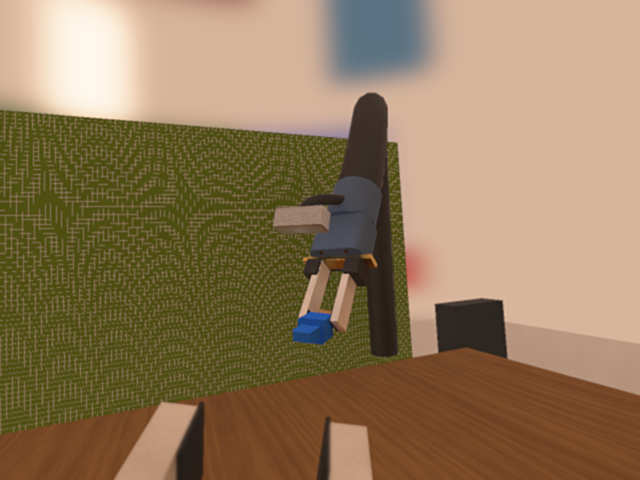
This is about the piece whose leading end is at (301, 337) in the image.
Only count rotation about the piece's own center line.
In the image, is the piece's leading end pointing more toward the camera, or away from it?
Toward
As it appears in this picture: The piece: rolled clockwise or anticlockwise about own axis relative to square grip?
Clockwise
